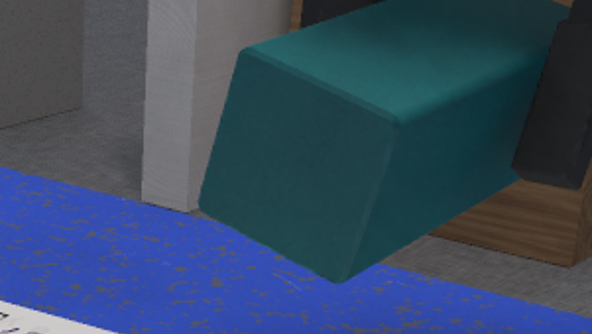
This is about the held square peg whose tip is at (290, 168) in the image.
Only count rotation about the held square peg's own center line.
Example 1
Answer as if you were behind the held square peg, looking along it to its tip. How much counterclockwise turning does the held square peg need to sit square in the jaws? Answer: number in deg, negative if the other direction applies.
-15
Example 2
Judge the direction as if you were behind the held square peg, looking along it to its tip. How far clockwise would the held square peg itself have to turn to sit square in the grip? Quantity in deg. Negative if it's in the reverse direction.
15
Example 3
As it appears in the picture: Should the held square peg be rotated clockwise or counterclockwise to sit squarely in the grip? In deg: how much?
15° counterclockwise
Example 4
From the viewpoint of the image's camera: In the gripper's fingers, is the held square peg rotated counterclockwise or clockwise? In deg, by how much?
15° clockwise
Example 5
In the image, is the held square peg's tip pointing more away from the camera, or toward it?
toward
